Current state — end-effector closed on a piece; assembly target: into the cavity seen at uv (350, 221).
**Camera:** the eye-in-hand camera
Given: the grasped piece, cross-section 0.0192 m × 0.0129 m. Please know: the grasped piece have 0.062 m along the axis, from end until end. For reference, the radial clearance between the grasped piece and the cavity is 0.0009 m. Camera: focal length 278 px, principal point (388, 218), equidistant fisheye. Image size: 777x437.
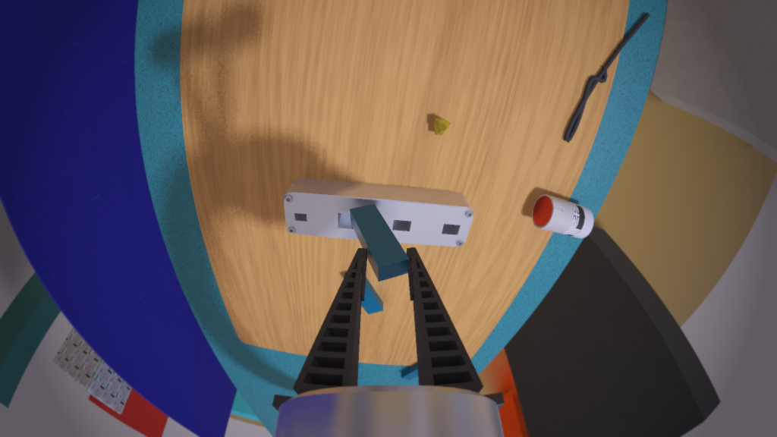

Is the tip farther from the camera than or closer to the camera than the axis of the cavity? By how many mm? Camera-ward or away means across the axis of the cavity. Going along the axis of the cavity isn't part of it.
17.2 mm closer
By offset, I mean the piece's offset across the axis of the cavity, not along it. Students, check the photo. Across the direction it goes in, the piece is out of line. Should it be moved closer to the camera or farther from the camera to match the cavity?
Farther
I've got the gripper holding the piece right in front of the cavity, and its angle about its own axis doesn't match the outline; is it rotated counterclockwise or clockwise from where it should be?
It's rotated 6° counterclockwise from where it should be.
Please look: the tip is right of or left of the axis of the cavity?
right
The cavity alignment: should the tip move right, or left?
left
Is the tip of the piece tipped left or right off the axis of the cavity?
left
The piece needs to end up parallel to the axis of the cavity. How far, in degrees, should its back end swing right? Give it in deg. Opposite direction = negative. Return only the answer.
-21
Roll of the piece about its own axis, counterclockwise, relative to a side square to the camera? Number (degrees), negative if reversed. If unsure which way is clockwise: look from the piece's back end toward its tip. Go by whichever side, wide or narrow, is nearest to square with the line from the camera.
-20
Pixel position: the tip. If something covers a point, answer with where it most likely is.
(362, 213)
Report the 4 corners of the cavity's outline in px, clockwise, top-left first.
(338, 212), (363, 215), (362, 229), (337, 227)
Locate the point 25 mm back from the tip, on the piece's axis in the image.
(373, 233)
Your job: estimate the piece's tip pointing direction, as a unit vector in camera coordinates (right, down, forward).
[-0.37, -0.56, 0.75]
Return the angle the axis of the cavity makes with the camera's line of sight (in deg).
34
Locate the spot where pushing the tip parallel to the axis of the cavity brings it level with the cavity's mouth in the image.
(363, 205)
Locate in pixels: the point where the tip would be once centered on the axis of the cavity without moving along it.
(349, 229)
